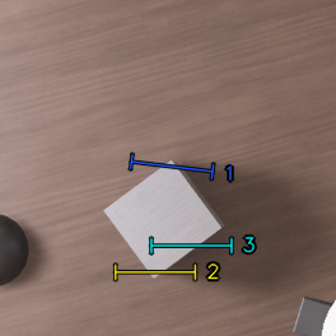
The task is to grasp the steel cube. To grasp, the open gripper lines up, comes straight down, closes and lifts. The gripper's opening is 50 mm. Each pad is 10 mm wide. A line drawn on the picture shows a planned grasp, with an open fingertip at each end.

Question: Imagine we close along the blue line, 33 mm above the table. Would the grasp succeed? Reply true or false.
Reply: false
